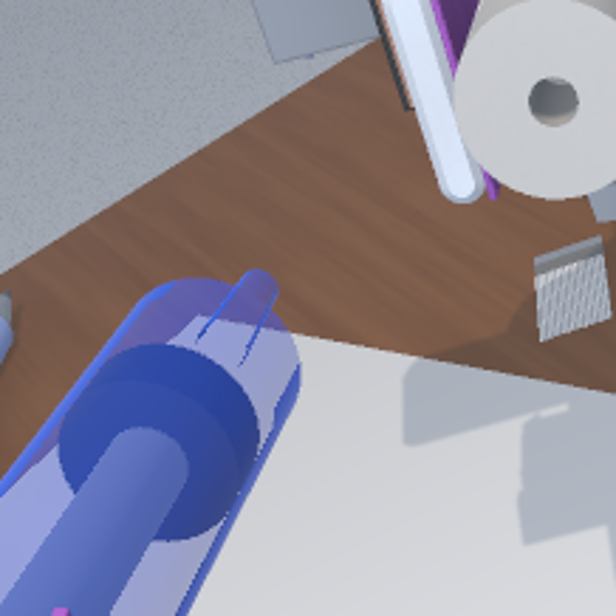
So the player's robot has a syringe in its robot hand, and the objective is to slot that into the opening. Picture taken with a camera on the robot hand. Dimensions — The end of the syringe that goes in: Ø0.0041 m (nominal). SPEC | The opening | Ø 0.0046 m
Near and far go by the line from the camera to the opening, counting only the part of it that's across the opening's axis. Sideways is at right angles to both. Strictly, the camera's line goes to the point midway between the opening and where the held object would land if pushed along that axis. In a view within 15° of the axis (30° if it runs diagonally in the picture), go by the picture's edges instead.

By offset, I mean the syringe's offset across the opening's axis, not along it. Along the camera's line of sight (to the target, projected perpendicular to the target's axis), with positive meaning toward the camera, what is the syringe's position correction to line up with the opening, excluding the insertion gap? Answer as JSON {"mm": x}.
{"mm": 18.4}

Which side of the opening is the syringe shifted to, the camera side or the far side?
The far side, 18.4 mm.

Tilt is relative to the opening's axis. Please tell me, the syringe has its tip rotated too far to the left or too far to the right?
Too far to the right.

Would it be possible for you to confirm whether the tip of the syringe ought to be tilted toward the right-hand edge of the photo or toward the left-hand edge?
It ought to be tilted toward the left-hand edge.

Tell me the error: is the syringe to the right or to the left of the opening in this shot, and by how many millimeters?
To the left, 18.8 millimeters

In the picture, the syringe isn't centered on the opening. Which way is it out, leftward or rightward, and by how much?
Leftward, 18.8 mm

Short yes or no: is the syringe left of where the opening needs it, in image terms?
Yes
